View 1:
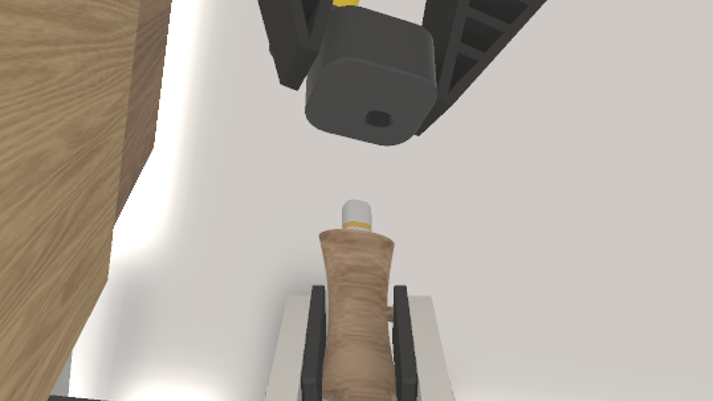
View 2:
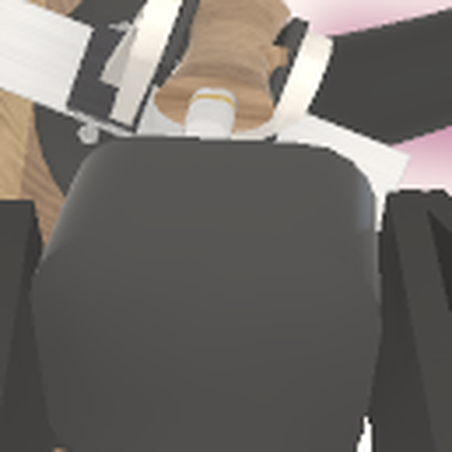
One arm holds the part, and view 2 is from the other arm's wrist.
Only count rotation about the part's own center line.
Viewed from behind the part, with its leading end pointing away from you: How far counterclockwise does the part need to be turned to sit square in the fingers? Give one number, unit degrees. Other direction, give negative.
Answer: 17.7
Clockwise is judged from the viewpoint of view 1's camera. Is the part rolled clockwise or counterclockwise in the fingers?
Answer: Clockwise
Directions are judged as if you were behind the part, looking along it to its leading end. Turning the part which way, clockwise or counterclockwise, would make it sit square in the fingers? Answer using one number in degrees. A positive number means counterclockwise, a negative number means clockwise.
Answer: 17.7
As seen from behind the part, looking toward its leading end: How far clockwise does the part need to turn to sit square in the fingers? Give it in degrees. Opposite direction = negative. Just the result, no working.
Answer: -17.7
